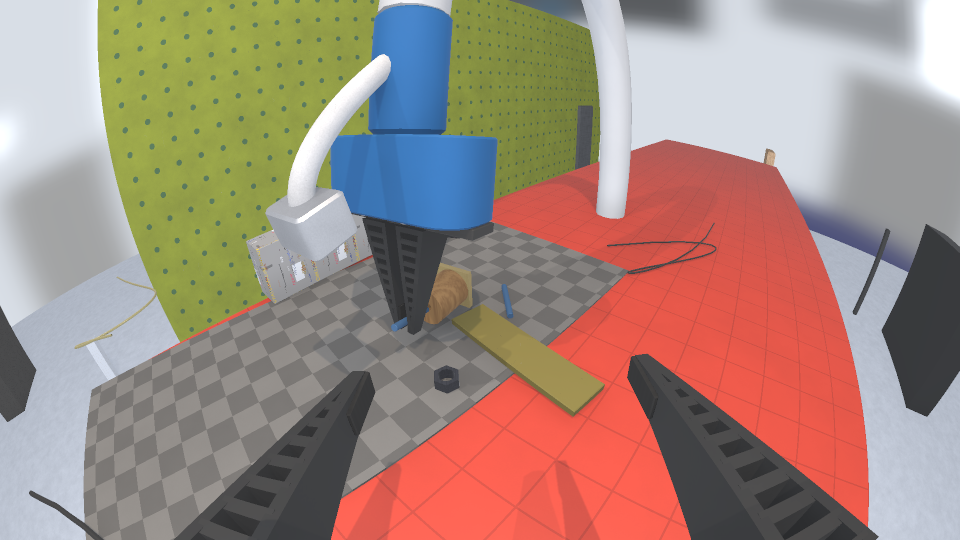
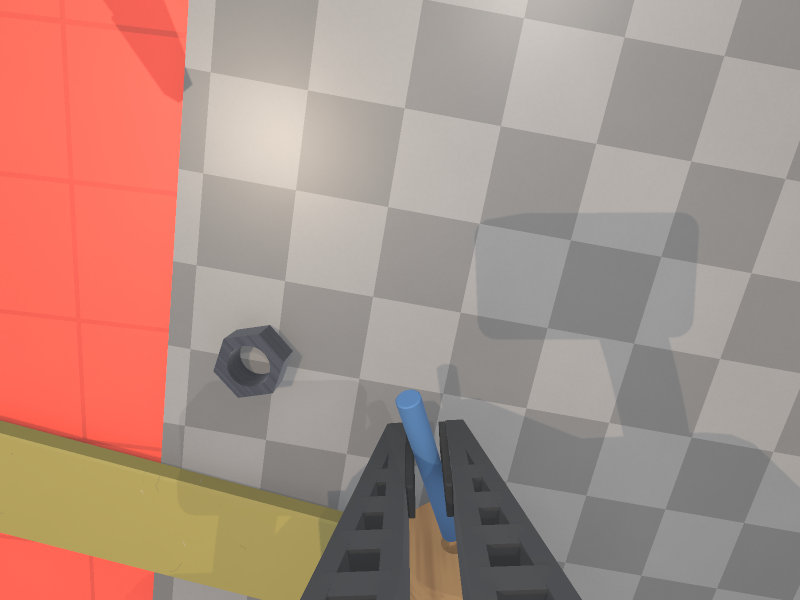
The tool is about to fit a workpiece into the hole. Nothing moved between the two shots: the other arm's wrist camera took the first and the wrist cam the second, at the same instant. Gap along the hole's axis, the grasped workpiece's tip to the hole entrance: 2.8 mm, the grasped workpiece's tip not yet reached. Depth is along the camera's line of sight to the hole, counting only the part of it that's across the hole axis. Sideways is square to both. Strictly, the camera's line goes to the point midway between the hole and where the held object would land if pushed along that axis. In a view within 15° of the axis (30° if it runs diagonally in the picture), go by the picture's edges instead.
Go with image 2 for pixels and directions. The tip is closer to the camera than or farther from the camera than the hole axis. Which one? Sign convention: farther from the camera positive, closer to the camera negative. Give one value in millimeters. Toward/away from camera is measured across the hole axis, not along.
0.4
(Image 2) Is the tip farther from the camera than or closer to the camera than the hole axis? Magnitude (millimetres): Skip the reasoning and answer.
Farther, 0.4 mm
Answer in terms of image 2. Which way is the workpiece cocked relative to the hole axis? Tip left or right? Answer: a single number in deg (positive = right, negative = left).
9.7
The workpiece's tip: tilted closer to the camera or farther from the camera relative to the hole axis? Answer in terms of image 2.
Farther
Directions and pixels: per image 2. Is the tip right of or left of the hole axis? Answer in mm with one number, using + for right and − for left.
-0.7
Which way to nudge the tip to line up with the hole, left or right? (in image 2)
Right
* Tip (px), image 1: (426,309)
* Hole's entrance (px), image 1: (427,306)
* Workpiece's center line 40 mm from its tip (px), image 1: (399,325)
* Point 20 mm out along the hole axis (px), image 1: (411,319)
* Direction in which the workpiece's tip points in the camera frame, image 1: [0.34, -0.18, 0.92]
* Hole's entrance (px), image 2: (454,543)
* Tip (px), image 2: (451,532)
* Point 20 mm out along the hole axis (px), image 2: (453,472)
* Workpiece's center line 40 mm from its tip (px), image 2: (415,420)
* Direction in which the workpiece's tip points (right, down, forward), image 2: [0.24, 0.84, 0.49]
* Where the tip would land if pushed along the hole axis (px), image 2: (451,541)
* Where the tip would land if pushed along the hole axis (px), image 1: (428,307)
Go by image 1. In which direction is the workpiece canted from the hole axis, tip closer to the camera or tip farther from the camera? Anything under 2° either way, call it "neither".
Farther
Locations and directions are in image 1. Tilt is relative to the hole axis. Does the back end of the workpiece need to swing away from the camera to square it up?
Yes
